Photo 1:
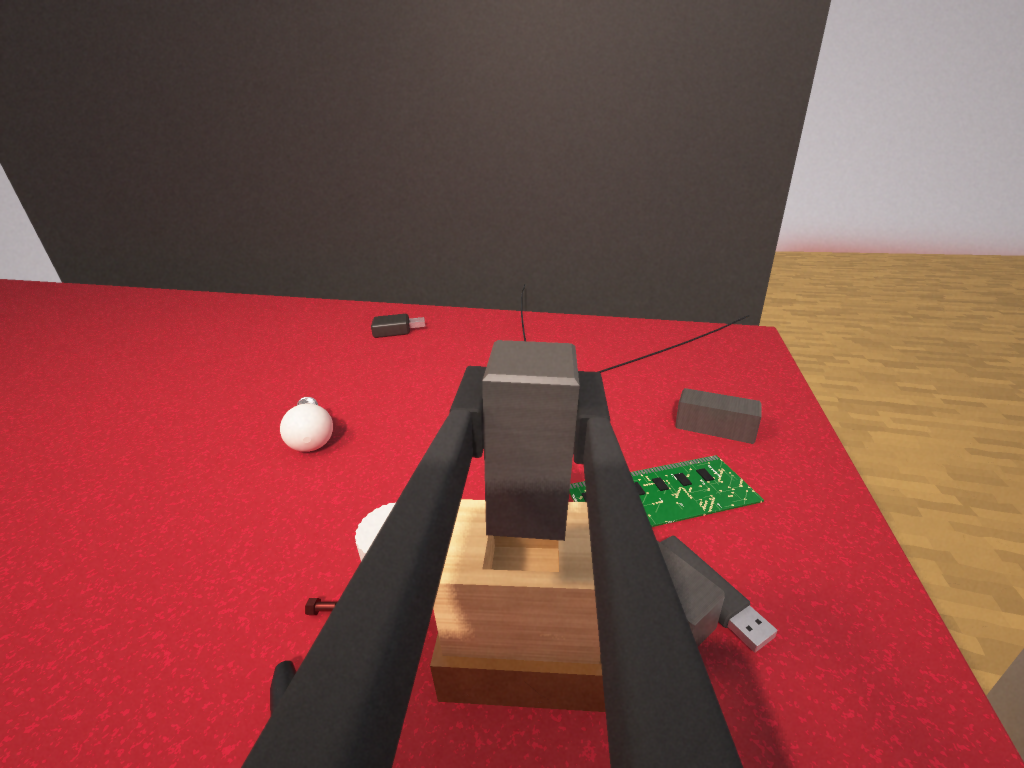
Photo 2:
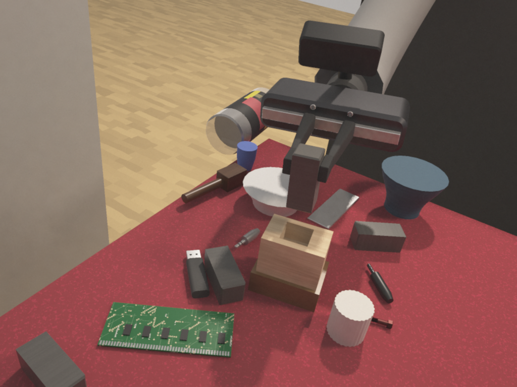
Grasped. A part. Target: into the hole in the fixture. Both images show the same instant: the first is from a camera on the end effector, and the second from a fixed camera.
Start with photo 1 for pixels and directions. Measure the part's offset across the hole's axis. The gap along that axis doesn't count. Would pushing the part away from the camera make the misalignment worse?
No

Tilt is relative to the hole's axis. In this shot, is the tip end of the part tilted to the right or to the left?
It's tilted to the left.

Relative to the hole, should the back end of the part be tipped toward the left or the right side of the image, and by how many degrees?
Toward the left side, 3 degrees

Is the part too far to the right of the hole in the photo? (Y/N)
Y

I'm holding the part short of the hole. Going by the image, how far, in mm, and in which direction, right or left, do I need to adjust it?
1.7 mm, left
